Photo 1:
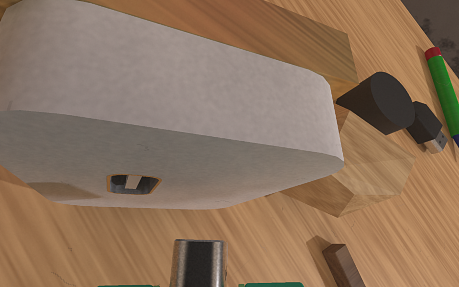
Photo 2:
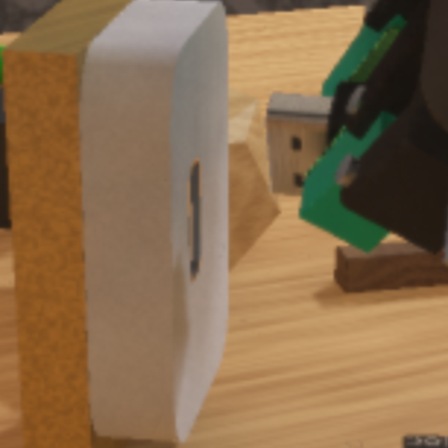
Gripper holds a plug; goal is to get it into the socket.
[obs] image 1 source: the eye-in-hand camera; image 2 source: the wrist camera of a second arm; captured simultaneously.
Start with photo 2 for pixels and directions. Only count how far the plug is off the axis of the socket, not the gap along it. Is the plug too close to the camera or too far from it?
Too far
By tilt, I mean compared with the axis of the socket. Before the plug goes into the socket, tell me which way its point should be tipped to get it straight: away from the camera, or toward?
Toward
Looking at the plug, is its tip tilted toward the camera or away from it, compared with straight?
away
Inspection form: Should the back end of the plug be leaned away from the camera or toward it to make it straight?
The back end should be leaned 2° away from the camera.
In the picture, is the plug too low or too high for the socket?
It's too high in the picture.
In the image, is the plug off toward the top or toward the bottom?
Top
